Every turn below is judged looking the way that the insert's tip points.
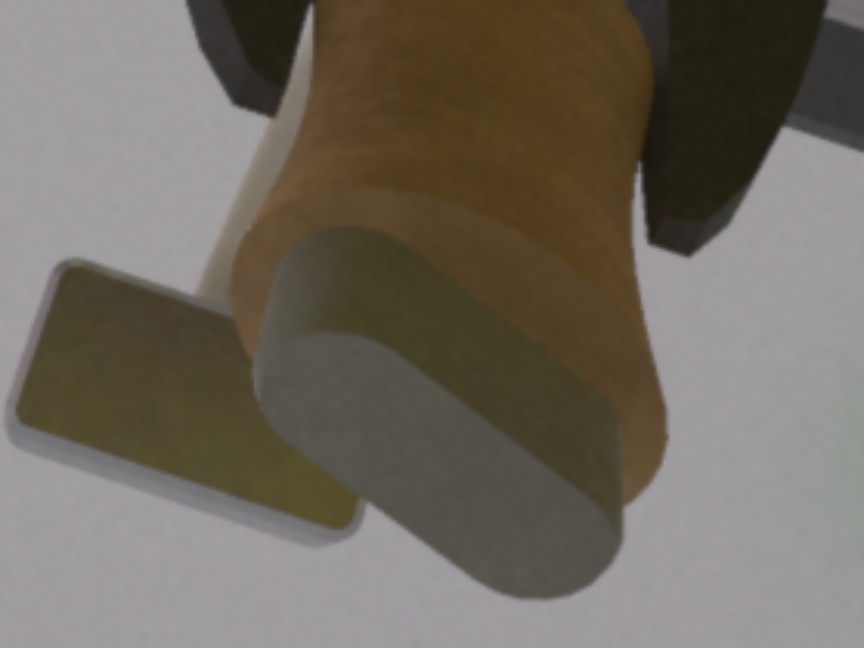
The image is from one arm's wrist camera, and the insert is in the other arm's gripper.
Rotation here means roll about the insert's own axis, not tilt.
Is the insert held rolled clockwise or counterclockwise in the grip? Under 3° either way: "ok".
Counterclockwise
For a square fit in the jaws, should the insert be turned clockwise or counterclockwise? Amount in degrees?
Clockwise, 22.1°
